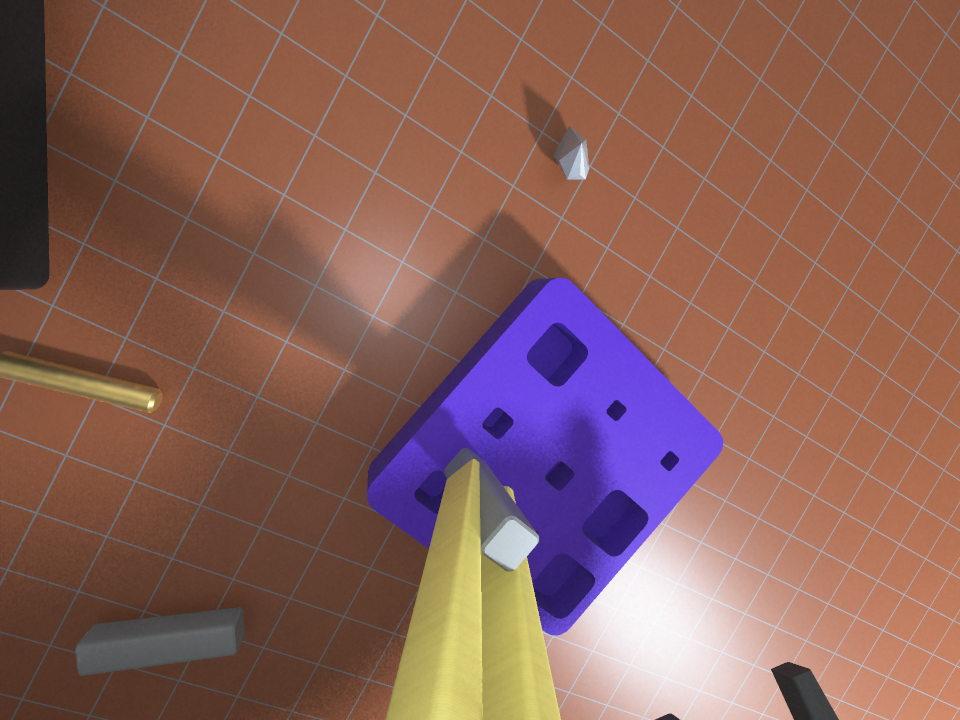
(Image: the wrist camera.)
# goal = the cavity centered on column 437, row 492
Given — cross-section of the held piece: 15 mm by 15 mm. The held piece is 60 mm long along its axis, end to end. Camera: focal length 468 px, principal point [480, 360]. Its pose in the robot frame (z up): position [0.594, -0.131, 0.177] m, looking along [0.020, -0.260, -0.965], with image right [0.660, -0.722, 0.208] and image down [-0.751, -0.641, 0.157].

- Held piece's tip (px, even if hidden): [465, 467]
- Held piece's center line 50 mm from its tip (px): [501, 529]
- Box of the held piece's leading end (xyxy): [443, 447, 486, 488]
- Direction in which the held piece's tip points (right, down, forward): [-0.27, -0.18, 0.95]
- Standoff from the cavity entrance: 1.6 mm
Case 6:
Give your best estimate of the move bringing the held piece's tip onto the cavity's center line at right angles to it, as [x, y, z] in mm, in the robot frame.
[-15.7, 1.5, 0.0]
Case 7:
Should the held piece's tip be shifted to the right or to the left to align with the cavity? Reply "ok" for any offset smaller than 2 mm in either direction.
Left
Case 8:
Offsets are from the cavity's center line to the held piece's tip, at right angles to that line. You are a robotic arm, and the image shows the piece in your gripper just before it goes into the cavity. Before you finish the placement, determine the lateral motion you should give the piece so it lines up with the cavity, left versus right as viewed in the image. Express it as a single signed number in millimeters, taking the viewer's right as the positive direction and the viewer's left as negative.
-14.4 mm
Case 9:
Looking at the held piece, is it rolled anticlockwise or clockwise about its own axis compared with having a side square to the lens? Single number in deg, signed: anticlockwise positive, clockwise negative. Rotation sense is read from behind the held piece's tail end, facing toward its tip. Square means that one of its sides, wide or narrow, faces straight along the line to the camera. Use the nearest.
18
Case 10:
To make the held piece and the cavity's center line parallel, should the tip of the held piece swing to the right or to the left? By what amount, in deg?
Right, 3°
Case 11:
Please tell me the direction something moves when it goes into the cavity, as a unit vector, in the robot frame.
[0.00, 0.00, -1.00]
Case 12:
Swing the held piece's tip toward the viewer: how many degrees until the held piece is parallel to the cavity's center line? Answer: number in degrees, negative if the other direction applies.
-2
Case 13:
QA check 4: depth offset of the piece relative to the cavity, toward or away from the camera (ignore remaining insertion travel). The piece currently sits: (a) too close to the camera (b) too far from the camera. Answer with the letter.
a
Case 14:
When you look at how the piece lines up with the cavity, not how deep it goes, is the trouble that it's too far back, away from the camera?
No
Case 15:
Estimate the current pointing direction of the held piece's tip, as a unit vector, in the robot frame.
[-0.02, 0.06, -1.00]
